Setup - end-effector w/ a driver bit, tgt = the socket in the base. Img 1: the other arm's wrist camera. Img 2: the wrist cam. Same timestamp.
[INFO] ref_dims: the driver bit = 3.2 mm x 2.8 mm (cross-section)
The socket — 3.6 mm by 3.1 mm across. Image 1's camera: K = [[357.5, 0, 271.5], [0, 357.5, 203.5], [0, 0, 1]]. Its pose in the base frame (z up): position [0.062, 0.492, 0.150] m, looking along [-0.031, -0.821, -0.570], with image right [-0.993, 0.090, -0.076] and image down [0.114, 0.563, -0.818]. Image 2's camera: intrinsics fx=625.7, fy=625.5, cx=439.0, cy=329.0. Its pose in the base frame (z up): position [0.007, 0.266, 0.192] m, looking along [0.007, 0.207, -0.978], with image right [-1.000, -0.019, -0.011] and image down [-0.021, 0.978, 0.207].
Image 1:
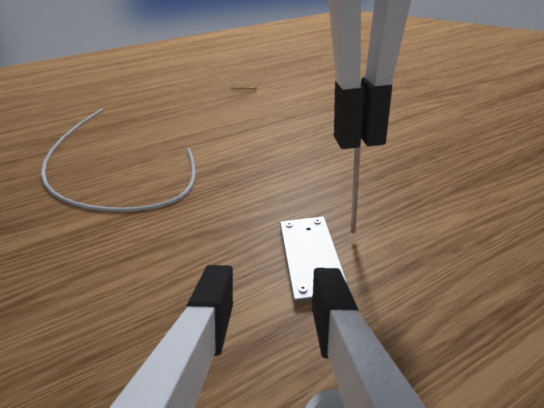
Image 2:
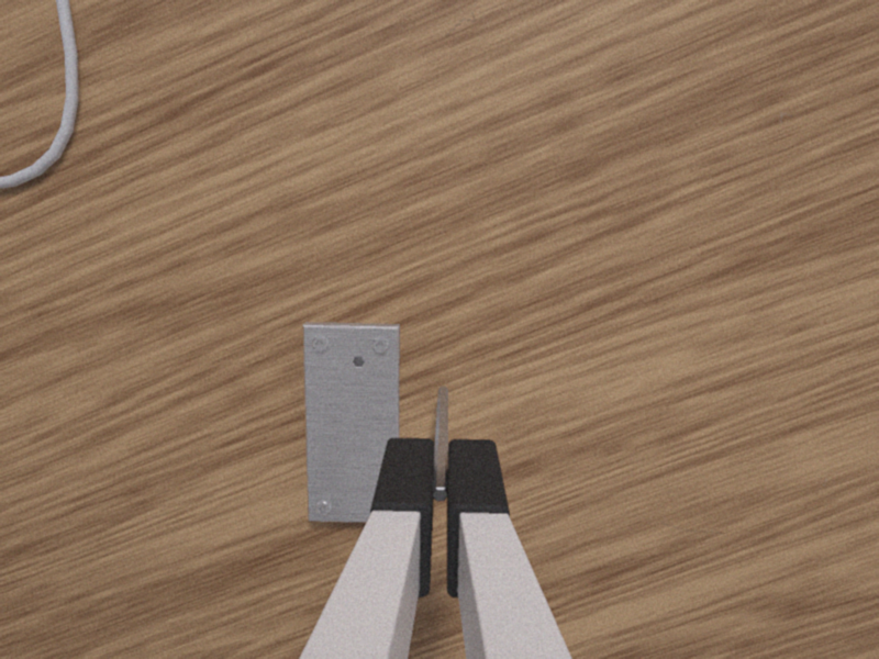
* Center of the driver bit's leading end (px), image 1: [353, 232]
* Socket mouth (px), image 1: [308, 228]
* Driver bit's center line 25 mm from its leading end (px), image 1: [354, 198]
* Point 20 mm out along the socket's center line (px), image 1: [307, 203]
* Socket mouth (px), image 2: [358, 362]
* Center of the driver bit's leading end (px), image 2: [443, 390]
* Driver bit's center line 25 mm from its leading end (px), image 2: [442, 415]
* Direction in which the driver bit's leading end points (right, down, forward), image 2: [0.01, -0.18, 0.98]
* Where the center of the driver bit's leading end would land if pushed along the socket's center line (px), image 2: [443, 390]
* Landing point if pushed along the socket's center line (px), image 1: [353, 232]
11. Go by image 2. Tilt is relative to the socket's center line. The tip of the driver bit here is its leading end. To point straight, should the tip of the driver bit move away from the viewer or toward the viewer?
toward
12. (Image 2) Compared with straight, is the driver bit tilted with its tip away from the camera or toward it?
It's tilted with its tip away from the camera.
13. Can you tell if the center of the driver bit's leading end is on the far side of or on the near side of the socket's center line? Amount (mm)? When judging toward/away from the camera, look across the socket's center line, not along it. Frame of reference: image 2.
Far side, 2.1 mm
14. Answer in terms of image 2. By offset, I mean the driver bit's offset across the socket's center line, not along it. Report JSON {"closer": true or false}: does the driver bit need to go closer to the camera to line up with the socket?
{"closer": true}
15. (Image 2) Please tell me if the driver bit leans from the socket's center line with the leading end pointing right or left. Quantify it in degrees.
Right, 1 degree
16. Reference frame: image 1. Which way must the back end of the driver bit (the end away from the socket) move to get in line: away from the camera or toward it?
Toward it
